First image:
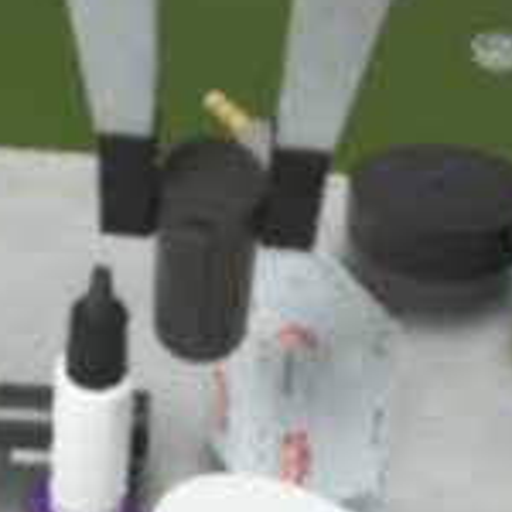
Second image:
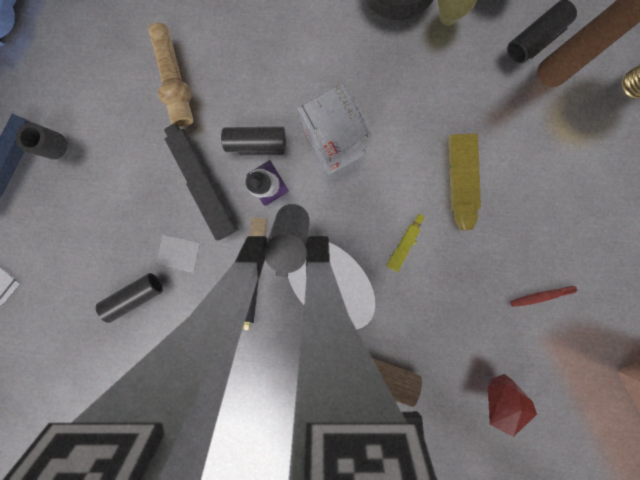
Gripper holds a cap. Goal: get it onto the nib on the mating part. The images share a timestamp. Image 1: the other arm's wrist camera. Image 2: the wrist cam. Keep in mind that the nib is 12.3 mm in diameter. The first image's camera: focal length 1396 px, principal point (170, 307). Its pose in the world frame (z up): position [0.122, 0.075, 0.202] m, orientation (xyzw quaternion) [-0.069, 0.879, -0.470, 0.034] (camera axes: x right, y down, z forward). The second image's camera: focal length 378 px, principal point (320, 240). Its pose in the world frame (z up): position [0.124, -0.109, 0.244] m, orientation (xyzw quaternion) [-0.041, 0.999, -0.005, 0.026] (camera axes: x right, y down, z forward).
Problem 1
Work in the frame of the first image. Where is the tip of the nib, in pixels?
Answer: (102, 271)

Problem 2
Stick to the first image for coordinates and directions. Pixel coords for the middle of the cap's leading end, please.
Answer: (200, 324)

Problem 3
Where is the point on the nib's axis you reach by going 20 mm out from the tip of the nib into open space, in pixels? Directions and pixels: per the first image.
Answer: (107, 183)

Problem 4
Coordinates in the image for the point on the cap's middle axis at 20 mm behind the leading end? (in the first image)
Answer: (205, 255)

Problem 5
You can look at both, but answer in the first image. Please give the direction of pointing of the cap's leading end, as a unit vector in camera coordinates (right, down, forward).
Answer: [-0.02, 0.55, 0.83]

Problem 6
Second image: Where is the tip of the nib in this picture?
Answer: (253, 182)

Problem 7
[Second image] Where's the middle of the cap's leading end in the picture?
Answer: (292, 220)

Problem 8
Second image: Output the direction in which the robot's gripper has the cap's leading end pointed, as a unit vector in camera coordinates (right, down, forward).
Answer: [0.00, -0.37, 0.93]

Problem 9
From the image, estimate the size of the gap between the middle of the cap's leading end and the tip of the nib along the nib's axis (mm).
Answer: 6.0

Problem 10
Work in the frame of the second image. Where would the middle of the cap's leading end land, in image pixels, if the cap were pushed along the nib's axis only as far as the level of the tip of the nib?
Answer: (293, 219)

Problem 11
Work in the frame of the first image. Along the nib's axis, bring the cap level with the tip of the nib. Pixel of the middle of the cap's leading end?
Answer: (197, 349)

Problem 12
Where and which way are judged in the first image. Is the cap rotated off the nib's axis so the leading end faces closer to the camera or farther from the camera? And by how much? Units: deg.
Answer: 14° farther

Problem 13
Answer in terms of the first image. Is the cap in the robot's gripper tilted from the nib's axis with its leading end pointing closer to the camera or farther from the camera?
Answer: Farther

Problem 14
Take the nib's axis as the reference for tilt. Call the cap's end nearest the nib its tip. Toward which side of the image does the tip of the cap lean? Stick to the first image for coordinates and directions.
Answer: Right

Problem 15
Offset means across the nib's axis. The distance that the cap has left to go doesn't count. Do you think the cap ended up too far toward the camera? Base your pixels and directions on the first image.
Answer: Yes

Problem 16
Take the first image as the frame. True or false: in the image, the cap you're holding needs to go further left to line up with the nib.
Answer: True

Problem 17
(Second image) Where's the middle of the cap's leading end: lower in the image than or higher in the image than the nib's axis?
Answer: Lower

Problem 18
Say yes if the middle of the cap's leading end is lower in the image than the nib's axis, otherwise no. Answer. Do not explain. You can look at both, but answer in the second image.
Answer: Yes
